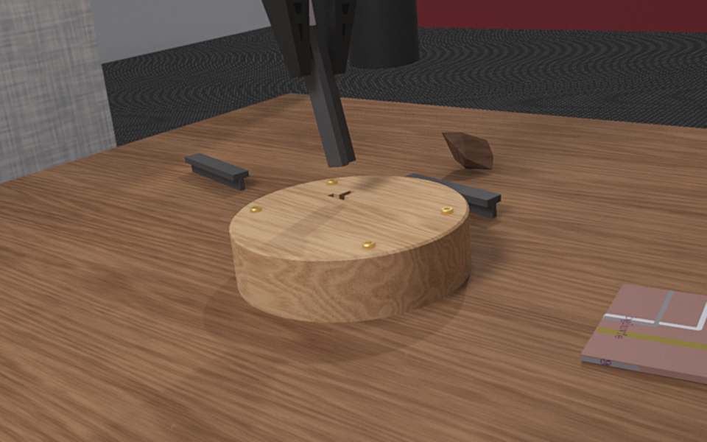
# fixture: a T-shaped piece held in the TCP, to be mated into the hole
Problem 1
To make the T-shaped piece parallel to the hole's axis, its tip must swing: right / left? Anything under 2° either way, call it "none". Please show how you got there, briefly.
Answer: Tip at (344, 163)
50 mm back along its center line: (311, 37)
If it were straight, that would be at (332, 35)
The difference has a component of 21.2 px left
At about 2.65 px/mm, that's 21.2 / 2.65 = 8.0 mm
Its upper end leans asin(8.0 / 50) = 9° that way, so its tip points right
Final answer: Left

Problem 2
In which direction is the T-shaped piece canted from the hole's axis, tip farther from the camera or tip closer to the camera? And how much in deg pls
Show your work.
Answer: If it were straight, the T-shaped piece would be seen about 74° from end-on
It's seen about 82° from end-on
Its upper end leans 82 - 74 = 8° farther from the camera, so its tip points closer to the camera
Final answer: 8° closer

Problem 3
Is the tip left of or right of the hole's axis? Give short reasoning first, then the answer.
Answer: Tip at (344, 163), hole at (344, 194)
Gap along the axis ≈ 13.0 mm
Pushed straight in, it lands at (347, 195)
Its miss has a component of 3.6 px right
Scale that way ≈ 2.51 px/mm
Offset = 3.6 / 2.51 = 1.4 mm
Final answer: Right

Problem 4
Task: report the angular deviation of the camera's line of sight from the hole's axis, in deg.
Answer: 72

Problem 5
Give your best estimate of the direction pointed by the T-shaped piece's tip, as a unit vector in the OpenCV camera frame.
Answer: [0.25, 0.95, 0.21]

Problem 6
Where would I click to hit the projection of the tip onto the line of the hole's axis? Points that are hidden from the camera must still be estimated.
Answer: (341, 163)
